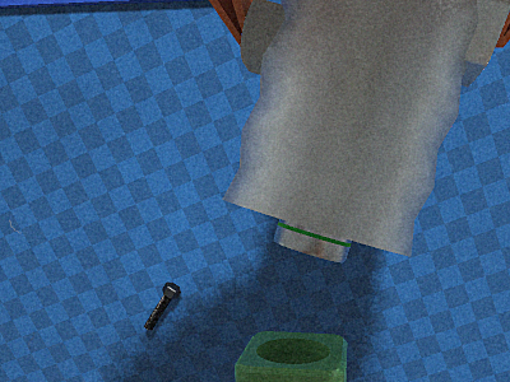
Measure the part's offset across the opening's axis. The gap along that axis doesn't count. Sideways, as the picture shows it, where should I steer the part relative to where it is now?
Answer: Further left

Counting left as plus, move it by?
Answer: 3.5 mm

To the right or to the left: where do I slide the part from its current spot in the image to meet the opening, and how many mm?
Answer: To the left, 3.5 mm

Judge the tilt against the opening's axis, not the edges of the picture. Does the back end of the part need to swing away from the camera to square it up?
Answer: No

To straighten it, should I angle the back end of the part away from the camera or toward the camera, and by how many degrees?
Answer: Toward the camera, 5 degrees

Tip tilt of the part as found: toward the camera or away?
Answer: As found, the tip is tilted 5° toward the camera.

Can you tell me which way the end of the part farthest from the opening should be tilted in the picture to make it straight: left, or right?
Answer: Left

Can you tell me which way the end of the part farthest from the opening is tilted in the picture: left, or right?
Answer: Right

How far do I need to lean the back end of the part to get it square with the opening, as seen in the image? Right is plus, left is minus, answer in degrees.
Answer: -16°
